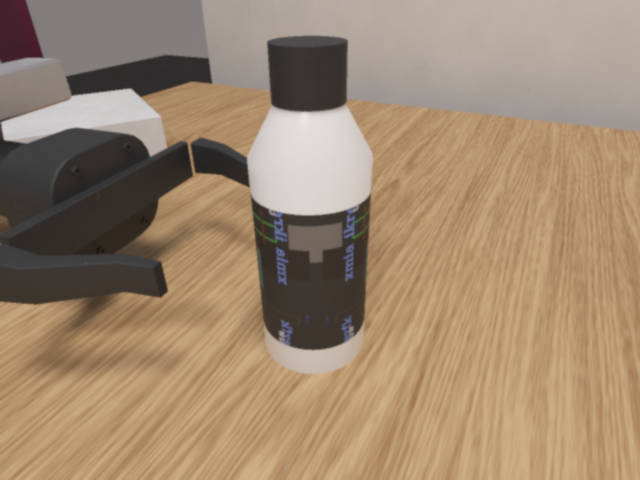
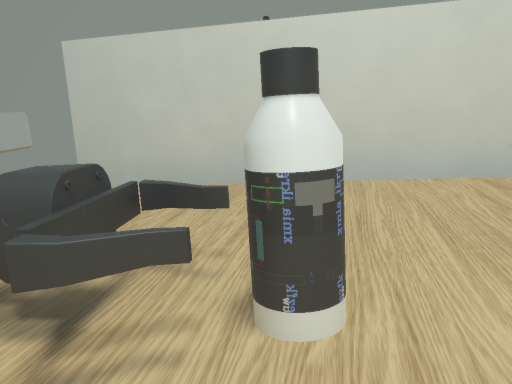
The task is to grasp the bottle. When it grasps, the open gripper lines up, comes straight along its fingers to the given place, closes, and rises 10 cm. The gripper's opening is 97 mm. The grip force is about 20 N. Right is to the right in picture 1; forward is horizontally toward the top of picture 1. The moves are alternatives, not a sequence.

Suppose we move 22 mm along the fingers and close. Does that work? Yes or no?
No

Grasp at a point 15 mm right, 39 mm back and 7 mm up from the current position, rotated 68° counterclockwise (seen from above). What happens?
The fingers miss it, and close on air.

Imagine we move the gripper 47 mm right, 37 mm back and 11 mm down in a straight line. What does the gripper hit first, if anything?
Nothing

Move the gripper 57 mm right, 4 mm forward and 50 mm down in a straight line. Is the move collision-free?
No.

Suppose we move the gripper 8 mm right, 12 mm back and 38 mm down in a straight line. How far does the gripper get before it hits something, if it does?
About 31 mm
